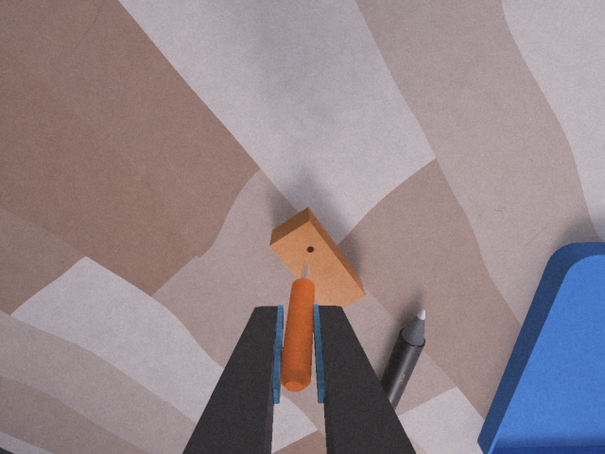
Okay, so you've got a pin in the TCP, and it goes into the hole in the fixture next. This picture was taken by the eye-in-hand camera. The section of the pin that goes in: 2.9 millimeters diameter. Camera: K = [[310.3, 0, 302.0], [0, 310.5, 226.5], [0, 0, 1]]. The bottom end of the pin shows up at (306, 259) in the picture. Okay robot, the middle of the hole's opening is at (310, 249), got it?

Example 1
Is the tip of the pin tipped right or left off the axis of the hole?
right
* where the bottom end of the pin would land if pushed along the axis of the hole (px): (305, 248)
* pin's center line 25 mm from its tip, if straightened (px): (307, 298)
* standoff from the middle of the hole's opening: 9 mm
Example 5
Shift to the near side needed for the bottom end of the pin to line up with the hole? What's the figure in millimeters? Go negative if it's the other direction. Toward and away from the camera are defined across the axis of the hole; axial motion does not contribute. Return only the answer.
-1
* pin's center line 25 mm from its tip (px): (301, 302)
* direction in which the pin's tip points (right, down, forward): [0.07, -0.50, 0.86]
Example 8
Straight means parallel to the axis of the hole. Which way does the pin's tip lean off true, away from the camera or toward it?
Toward
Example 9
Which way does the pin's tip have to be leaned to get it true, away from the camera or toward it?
Away
